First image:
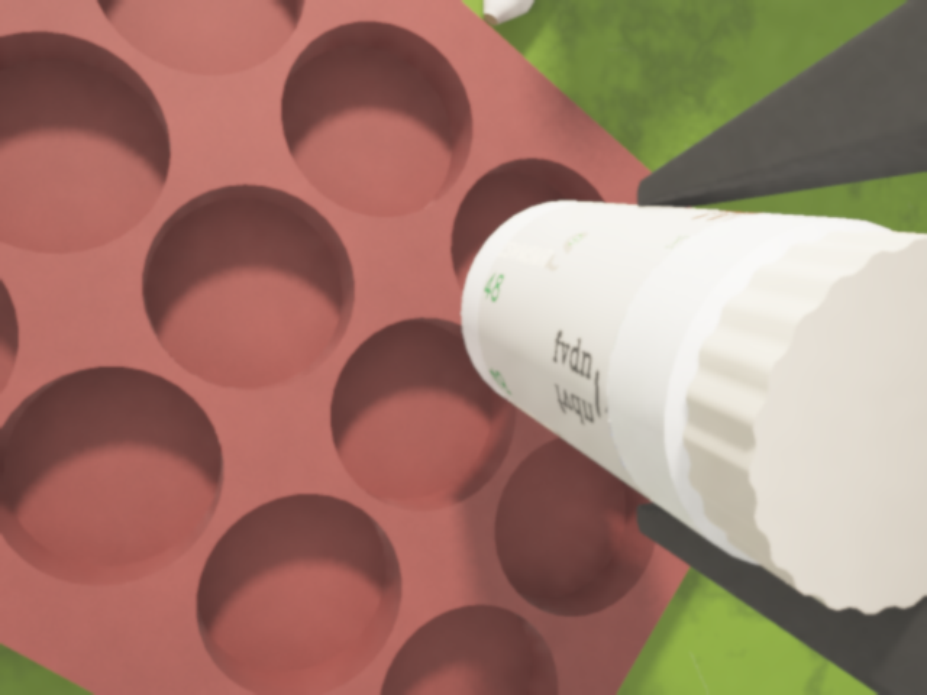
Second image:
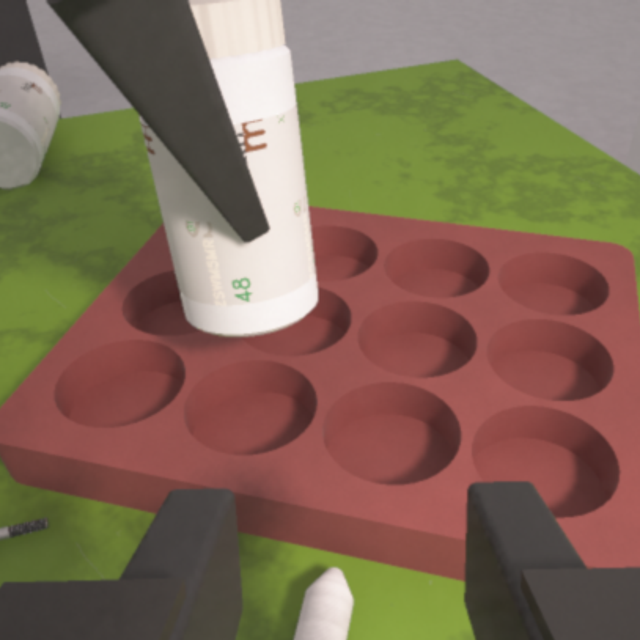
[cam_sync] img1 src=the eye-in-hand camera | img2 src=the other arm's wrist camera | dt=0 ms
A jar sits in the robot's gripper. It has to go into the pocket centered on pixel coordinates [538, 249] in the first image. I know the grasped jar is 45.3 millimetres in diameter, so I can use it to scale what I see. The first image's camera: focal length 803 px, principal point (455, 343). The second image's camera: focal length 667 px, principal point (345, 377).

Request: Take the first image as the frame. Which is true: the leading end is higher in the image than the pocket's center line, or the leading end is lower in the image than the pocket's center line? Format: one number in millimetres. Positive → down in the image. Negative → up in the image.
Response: 14

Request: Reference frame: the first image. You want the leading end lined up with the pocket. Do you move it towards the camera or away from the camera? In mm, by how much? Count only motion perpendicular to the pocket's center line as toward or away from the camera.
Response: 12 mm away

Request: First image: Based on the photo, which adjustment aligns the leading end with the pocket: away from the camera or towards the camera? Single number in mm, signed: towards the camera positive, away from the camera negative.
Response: -12

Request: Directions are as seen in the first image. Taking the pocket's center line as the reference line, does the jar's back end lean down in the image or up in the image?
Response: down

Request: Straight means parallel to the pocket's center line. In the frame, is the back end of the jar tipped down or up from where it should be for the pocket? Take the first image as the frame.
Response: down

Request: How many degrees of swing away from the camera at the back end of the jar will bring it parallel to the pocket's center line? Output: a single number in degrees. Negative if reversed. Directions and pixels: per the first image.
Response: 3

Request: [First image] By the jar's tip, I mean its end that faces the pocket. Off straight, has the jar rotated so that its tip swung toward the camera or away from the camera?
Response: Away from the camera
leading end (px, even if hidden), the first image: (557, 307)
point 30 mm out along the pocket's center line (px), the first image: (595, 232)
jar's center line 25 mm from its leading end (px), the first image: (614, 327)
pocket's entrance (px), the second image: (250, 404)
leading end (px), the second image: (253, 307)
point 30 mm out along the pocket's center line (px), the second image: (241, 338)
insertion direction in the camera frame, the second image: [0.01, 0.73, 0.68]
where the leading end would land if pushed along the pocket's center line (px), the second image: (260, 369)
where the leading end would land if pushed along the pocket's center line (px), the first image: (507, 313)

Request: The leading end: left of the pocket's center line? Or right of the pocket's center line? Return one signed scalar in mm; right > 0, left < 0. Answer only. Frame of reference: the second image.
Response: 5

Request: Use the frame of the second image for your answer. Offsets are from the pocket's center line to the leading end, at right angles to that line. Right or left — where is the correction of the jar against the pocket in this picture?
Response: Left
